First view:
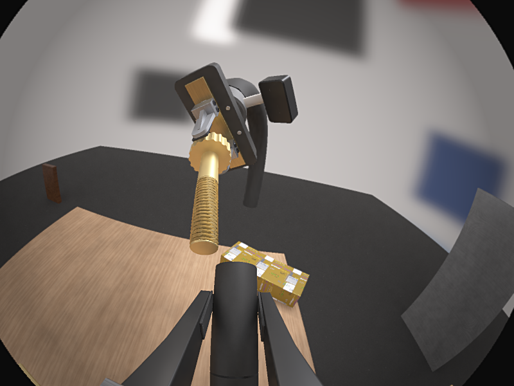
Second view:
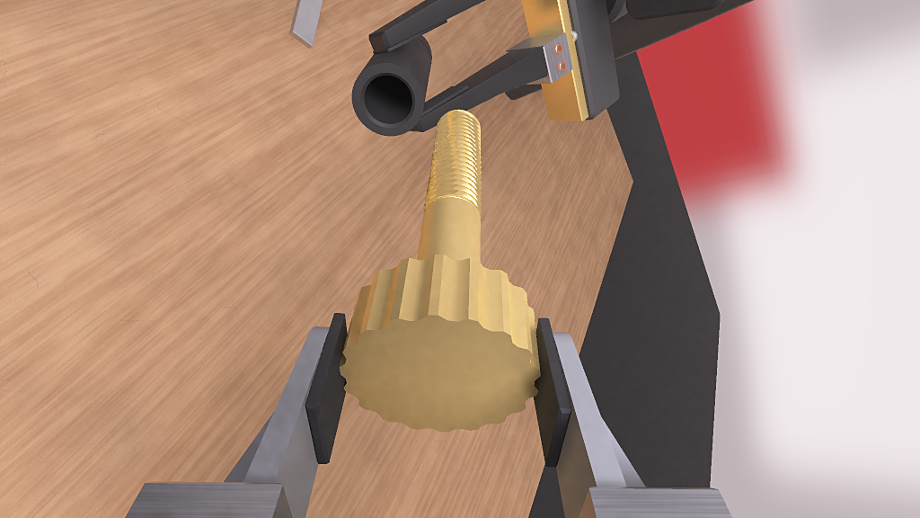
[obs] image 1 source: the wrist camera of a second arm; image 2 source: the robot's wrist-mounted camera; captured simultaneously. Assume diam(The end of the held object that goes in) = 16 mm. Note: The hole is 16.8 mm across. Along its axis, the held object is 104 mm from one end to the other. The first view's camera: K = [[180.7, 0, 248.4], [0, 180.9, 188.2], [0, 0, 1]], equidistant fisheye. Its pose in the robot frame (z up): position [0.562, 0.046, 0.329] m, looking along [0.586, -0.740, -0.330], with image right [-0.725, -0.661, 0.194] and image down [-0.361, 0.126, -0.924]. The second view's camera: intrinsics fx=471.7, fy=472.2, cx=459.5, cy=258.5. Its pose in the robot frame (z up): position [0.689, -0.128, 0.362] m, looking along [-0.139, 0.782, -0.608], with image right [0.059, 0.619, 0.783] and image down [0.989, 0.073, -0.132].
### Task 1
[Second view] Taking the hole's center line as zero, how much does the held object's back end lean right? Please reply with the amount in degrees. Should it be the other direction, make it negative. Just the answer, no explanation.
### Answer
-1
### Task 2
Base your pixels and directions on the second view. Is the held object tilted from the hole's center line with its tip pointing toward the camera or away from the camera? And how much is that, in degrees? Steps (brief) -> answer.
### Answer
If it were straight, the held object would be seen about 19° from end-on
It's seen about 27° from end-on
Its back end leans 27 - 19 = 8° away from the camera, so its tip points toward the camera
Answer: Toward, 8°
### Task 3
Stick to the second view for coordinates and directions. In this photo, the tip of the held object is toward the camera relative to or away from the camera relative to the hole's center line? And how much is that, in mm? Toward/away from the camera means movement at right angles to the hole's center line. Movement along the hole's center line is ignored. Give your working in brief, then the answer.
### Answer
The second view: tip at (458, 129), hole at (388, 101)
The first view: tip at (203, 248), hole at (236, 268)
Let g be the gap along the axis, d the offset away from the second view's camera, and s the offset to the right in the second view
s ≈ 26.0 mm
In the second view it looks -1.8 mm out along the axis: 0.29 g + 0.92 d - 0.24 s = -1.8
In the first view it looks 9.3 mm out along the axis: 0.95 g - 0.17 d + 0.26 s = 9.3
Solving: g = 3.3 mm, d = 3.8 mm
Answer: Away, 3.8 mm
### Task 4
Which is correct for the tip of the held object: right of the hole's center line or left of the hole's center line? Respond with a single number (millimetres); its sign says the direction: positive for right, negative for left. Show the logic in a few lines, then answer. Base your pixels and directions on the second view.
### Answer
Tip at (458, 129), hole at (388, 101)
Gap along the axis ≈ 3.4 mm
Pushed straight in, it lands at (458, 126)
Its miss has a component of 73.9 px right
Scale that way ≈ 2.84 px/mm
Offset = 73.9 / 2.84 = 26.0 mm
Answer: 26.0
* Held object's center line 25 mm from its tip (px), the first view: (205, 213)
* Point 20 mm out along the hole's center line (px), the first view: (237, 240)
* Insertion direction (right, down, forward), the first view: [0.00, 0.72, -0.69]
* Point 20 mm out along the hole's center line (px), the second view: (380, 119)
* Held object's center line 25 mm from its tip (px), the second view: (455, 166)
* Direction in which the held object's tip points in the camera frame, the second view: [0.03, -0.67, 0.74]
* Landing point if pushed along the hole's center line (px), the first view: (203, 254)
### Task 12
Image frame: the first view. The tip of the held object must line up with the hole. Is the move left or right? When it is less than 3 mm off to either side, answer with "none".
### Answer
Right
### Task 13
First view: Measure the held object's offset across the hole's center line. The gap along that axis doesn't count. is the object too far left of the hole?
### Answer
yes
